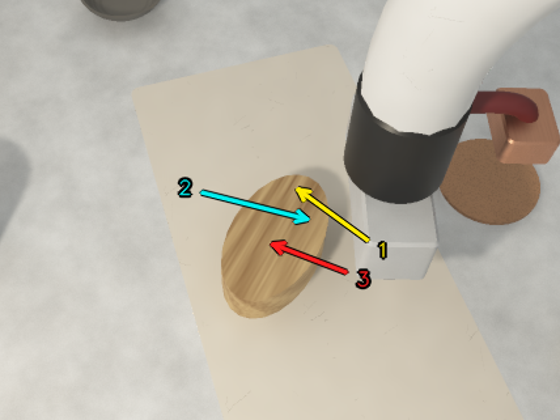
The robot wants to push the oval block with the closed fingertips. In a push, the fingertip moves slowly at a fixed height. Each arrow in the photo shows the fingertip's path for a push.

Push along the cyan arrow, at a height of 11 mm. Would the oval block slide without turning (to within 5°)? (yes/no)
no
